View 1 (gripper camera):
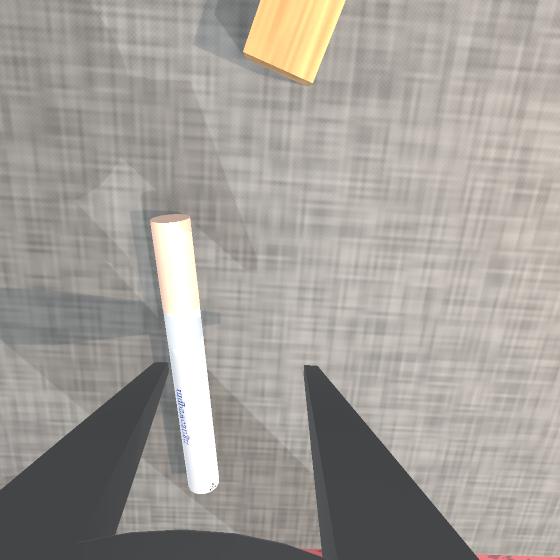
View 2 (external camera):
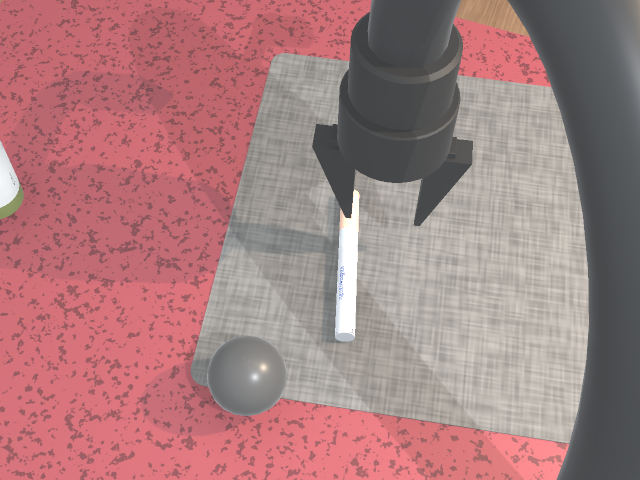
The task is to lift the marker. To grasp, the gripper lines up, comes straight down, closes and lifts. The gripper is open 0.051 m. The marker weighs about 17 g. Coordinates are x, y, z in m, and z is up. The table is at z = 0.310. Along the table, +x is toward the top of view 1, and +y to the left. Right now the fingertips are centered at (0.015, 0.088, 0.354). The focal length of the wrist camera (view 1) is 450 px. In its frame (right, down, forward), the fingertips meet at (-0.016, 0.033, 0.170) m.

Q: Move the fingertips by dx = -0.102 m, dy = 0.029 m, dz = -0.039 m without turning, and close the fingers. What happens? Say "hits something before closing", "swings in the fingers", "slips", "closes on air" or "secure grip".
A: closes on air

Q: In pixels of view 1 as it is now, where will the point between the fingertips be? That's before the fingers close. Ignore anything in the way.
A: (194, 494)

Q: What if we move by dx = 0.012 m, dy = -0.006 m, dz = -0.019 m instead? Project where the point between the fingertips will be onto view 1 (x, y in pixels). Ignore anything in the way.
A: (254, 317)

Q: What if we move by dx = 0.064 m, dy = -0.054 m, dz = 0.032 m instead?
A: (424, 220)
